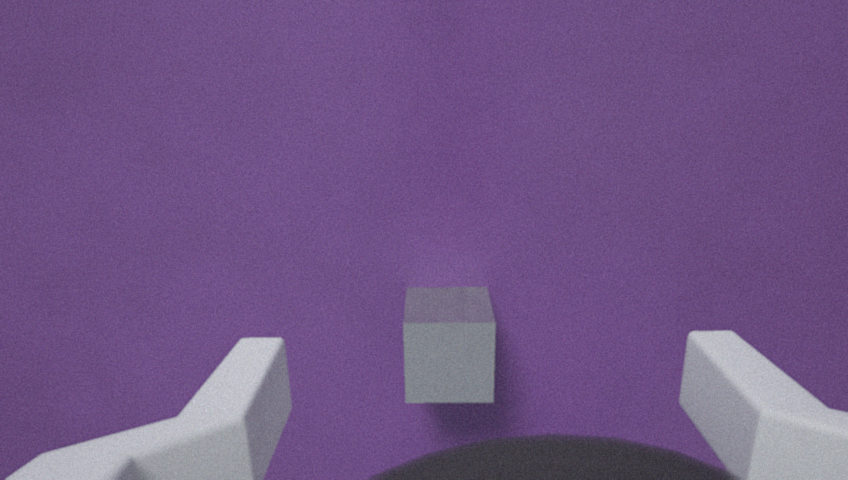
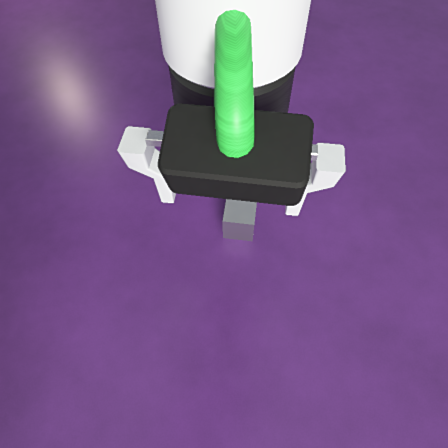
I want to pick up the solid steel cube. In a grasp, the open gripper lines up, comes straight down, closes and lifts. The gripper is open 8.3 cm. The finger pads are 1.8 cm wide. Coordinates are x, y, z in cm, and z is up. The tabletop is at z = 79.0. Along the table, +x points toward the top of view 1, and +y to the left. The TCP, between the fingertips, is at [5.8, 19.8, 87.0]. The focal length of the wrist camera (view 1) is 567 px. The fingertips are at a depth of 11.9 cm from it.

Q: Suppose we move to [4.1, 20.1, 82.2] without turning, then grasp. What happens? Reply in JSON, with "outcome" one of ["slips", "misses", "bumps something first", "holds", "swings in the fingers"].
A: {"outcome": "misses"}

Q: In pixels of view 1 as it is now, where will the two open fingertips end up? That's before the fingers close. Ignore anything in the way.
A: [321, 341] and [598, 337]

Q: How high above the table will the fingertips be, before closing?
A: 3.2 cm

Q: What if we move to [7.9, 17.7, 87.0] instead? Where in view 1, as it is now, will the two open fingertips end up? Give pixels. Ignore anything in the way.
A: [385, 283] and [805, 276]

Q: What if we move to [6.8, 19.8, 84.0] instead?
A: [313, 279] and [638, 273]

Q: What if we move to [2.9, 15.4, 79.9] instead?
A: [472, 339] and [714, 336]
